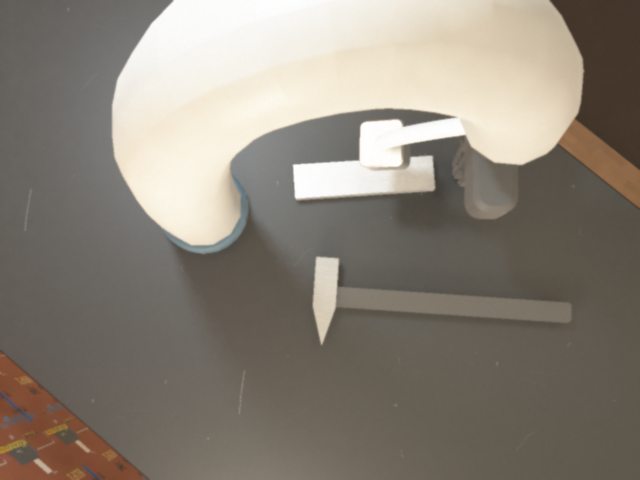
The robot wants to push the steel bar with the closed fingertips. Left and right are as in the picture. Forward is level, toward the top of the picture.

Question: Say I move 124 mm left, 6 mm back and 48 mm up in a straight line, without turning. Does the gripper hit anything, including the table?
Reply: Yes
